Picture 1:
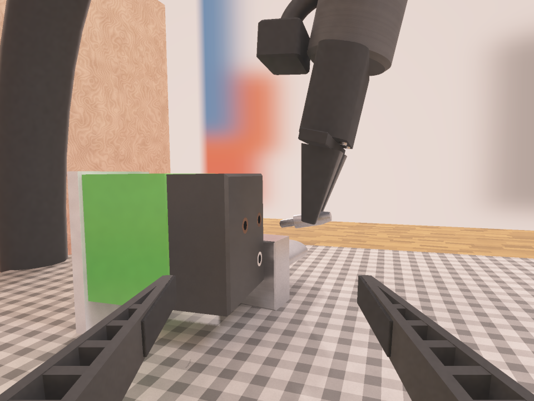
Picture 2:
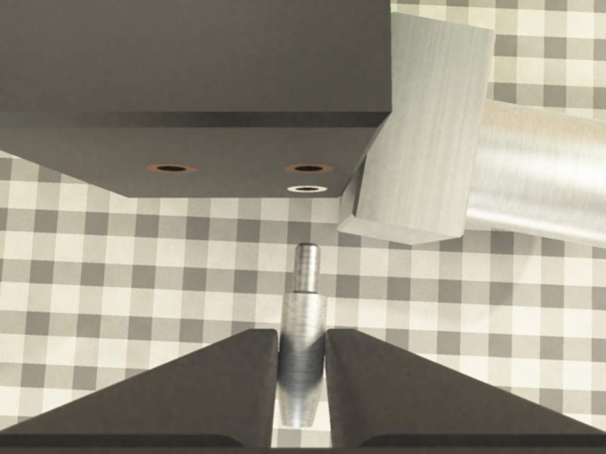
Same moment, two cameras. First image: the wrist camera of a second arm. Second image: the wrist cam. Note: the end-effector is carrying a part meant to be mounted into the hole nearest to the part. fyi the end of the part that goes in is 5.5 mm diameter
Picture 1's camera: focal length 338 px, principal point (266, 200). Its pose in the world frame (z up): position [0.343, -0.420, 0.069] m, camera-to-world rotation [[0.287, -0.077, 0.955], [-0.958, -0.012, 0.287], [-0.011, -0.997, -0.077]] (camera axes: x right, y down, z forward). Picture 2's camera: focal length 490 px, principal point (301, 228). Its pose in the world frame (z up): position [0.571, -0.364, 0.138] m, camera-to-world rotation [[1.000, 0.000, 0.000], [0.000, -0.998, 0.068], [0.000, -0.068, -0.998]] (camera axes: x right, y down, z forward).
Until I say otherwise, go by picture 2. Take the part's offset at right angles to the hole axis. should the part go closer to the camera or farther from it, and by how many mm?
closer to the camera, 3 mm
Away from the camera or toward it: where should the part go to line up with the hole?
Toward it
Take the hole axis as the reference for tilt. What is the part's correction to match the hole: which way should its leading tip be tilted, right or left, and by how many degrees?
Left, 3 degrees
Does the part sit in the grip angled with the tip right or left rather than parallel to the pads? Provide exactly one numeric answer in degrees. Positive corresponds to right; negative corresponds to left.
+4
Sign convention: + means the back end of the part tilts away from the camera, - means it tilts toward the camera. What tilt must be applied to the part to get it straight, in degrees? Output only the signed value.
+11
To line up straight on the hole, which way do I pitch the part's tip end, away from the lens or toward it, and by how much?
Toward the lens, 11°
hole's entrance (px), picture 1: (259, 219)
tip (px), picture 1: (280, 224)
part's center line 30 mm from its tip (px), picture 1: (321, 217)
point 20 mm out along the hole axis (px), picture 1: (286, 220)
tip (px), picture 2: (308, 244)
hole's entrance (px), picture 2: (308, 168)
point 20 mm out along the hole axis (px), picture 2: (308, 264)
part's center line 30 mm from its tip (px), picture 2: (299, 392)
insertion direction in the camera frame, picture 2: [0.00, -1.00, 0.07]
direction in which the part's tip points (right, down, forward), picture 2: [0.06, -0.97, 0.25]
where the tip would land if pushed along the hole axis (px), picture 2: (308, 170)
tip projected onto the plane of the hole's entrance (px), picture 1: (259, 223)
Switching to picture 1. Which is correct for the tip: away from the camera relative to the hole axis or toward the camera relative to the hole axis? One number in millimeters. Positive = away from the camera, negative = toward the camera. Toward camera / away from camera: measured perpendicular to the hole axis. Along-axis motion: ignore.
0
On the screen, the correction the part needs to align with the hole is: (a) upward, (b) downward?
(a) upward
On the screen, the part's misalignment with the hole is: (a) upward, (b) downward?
(b) downward
